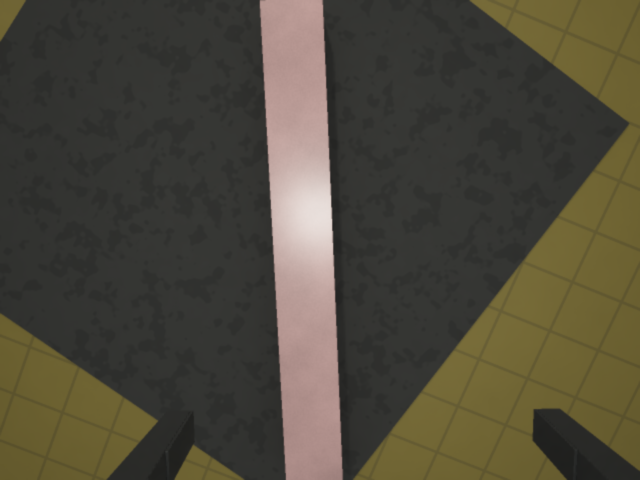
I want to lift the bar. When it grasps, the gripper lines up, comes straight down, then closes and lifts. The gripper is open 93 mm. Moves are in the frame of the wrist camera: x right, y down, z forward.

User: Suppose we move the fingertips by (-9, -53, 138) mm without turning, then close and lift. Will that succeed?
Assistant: Yes.
